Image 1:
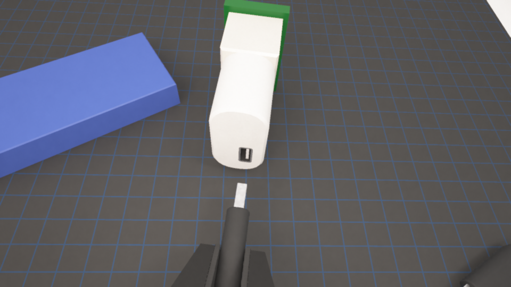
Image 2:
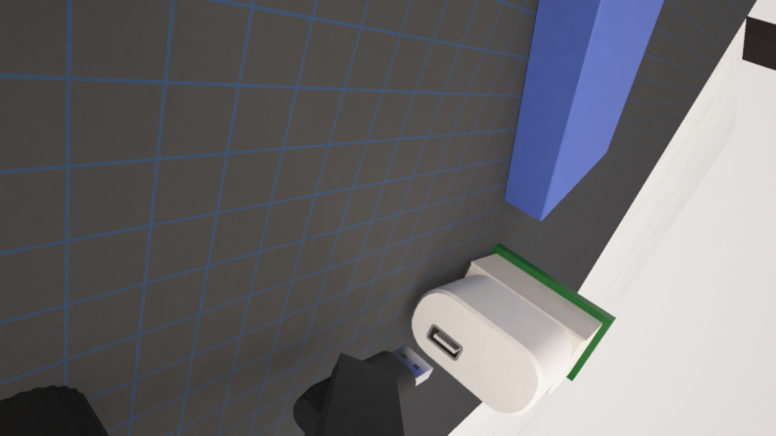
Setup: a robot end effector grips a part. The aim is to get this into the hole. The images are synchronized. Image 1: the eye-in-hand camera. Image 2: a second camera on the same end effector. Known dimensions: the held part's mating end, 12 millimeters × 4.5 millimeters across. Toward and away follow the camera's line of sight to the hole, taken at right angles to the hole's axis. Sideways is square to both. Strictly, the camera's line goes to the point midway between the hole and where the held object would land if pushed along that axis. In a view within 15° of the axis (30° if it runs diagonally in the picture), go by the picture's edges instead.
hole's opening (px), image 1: [245, 155]
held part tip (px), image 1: [241, 188]
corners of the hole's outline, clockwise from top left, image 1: [240, 147], [251, 149], [249, 161], [240, 160]
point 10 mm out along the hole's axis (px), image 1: [242, 172]
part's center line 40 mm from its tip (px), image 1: [228, 279]
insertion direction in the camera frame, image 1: [0.11, -0.84, 0.53]
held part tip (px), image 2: [417, 361]
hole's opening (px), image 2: [444, 342]
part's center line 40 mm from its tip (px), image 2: [334, 408]
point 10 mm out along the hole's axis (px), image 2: [429, 350]
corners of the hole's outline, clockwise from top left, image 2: [433, 326], [461, 348], [455, 359], [428, 336]
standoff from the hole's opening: 19 mm
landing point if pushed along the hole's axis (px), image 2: [444, 345]
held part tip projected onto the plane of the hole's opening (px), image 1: [246, 154]
